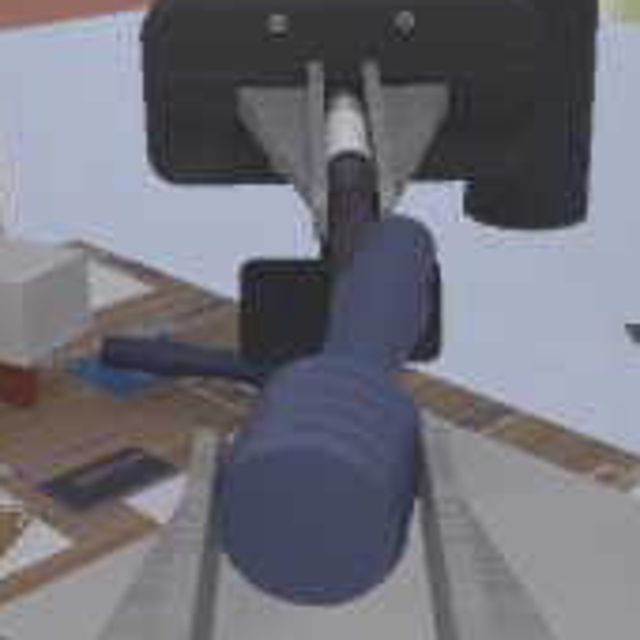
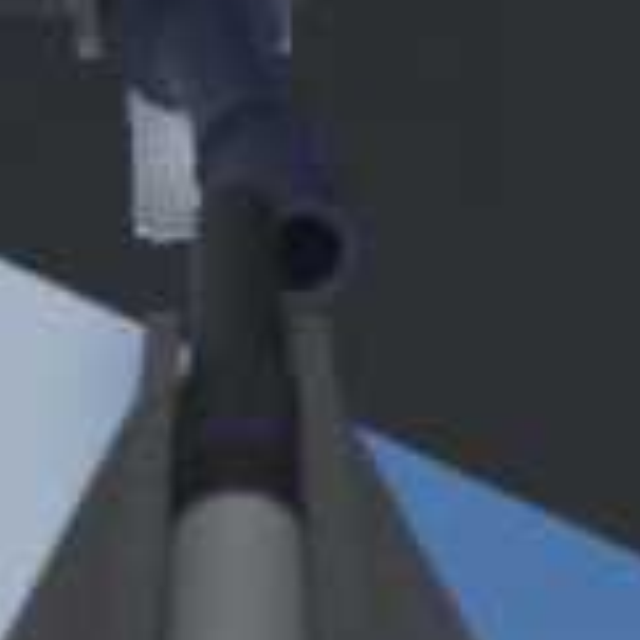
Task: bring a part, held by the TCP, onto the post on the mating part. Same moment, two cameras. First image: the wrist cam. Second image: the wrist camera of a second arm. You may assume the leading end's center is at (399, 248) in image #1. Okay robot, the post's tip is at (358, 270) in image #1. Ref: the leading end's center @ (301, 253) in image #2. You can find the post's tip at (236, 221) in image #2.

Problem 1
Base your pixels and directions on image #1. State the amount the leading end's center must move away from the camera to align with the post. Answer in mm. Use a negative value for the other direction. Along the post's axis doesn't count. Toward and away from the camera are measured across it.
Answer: 5
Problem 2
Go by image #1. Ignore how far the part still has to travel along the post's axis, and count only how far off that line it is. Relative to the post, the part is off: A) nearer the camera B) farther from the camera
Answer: A
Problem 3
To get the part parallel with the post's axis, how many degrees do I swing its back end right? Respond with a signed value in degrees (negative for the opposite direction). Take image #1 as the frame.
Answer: 10.8
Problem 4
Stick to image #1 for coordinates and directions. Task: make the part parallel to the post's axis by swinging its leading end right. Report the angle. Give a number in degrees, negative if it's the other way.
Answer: -10.8
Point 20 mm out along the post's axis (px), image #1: (362, 314)
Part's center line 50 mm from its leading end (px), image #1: (356, 376)
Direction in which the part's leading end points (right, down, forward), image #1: [0.19, -0.37, 0.91]
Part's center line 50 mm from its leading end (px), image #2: (219, 82)
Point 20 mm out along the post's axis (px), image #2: (236, 148)
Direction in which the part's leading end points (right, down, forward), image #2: [0.18, 0.37, -0.91]
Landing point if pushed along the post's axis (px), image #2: (302, 267)
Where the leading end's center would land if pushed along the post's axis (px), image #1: (398, 241)
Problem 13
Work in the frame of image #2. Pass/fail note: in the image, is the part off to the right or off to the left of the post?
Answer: Off to the right
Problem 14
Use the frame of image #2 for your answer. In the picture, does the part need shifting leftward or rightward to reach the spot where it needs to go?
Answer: It needs shifting leftward.
